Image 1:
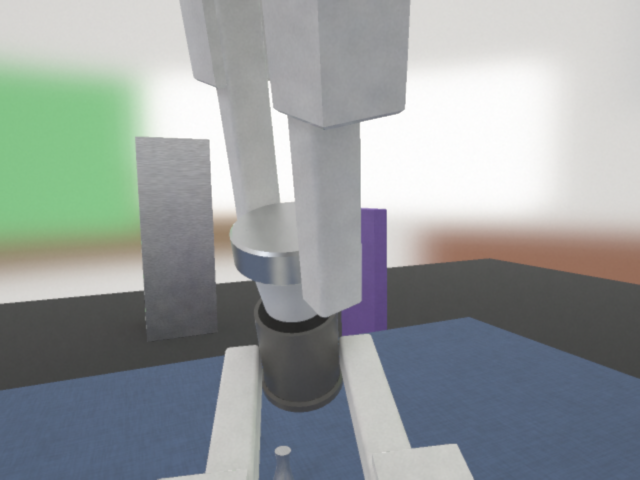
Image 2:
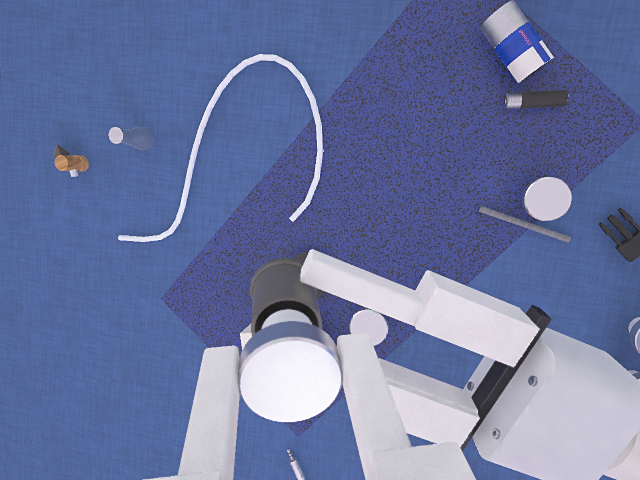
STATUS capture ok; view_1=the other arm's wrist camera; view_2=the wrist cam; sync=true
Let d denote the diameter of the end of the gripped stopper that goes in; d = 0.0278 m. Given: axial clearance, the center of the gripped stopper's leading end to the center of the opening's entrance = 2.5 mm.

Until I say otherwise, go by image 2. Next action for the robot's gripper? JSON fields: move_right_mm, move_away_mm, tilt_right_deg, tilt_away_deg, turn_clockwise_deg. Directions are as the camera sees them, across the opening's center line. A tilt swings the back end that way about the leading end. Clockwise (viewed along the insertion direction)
{"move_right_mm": 0.0, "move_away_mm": 0.0, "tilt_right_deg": 0, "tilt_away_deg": 0, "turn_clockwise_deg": 0}

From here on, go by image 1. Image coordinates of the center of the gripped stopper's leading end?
[295, 302]

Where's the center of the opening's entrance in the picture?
[295, 307]

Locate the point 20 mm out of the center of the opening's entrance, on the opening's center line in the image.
[291, 263]

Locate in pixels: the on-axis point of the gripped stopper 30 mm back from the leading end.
[287, 232]

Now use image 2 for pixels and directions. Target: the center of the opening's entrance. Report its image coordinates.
[286, 328]

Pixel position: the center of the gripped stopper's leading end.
[287, 331]

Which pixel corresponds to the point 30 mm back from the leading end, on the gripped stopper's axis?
[290, 377]

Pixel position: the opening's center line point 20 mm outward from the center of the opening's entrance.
[289, 356]

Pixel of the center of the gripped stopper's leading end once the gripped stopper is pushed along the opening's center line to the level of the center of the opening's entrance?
[287, 328]

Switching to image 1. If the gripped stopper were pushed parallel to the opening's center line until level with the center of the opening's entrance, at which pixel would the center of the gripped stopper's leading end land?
[295, 307]

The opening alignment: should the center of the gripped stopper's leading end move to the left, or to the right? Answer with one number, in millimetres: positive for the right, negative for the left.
0.0
